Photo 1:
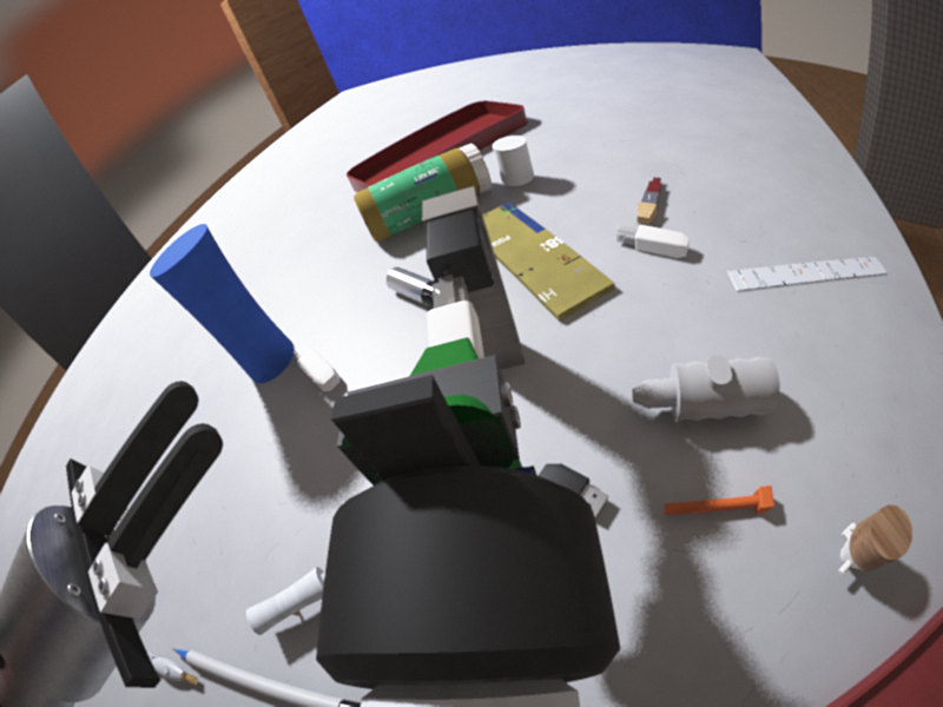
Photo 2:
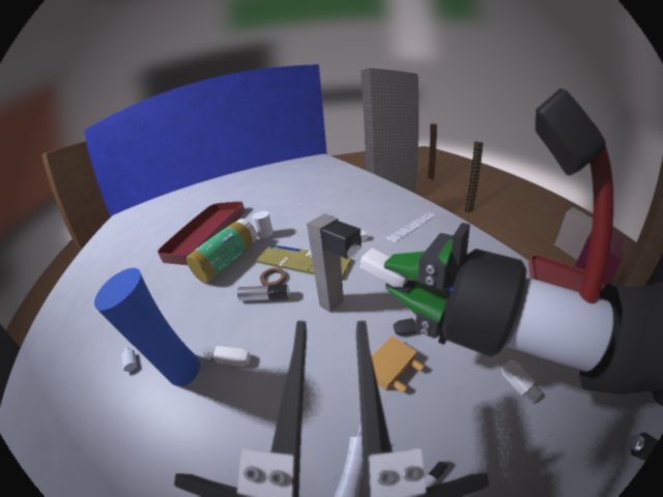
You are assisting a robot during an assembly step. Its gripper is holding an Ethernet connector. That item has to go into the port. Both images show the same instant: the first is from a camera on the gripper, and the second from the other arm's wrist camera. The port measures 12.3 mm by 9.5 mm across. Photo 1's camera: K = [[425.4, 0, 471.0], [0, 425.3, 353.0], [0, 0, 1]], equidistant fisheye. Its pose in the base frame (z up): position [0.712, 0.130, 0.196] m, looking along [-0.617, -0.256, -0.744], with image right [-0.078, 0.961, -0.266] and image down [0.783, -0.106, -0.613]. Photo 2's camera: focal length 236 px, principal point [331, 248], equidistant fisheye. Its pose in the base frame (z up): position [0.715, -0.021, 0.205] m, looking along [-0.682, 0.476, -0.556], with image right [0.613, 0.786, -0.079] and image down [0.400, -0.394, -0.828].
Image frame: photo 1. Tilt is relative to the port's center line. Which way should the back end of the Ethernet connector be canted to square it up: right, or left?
It should be canted left.
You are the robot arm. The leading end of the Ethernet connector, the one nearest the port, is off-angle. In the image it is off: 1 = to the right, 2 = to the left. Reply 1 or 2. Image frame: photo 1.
2
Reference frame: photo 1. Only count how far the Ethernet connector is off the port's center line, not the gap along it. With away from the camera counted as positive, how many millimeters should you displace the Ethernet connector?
-3.5 mm
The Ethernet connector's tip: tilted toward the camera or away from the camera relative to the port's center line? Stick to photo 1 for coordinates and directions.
Toward
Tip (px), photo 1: [449, 285]
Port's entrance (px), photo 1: [461, 273]
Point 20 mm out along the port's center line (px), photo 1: [464, 309]
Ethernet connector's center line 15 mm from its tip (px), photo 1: [452, 315]
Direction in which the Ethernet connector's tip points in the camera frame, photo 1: [-0.11, -0.82, 0.57]
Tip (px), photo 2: [352, 250]
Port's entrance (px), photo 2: [353, 243]
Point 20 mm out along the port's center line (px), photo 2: [373, 252]
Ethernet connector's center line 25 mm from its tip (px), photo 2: [377, 263]
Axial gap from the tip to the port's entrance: 2.2 mm
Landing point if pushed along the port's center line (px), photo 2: [349, 249]
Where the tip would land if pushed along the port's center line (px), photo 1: [449, 281]
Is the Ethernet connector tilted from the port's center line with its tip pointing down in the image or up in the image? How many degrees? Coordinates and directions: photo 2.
Up, 4 degrees
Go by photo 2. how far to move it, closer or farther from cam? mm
farther, 2.6 mm
